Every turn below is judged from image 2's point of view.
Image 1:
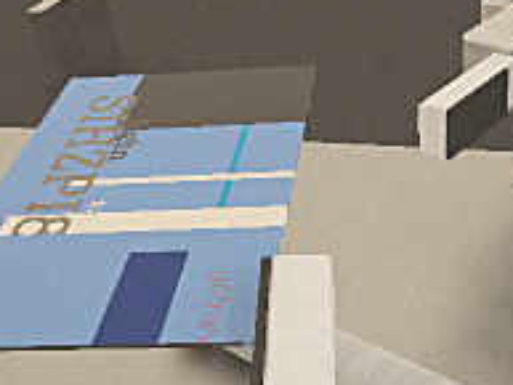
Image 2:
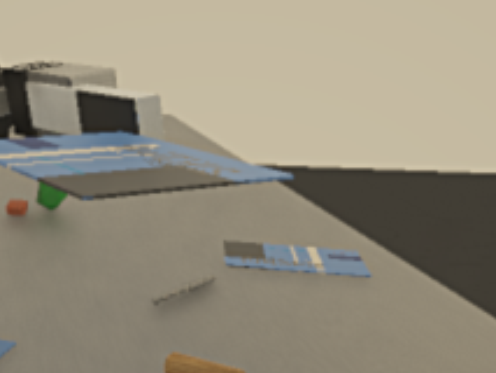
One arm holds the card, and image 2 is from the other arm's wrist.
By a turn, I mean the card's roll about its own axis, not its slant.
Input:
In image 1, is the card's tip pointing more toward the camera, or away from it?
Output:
away
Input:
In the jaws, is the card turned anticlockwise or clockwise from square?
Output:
clockwise
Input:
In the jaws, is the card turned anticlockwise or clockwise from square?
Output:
clockwise
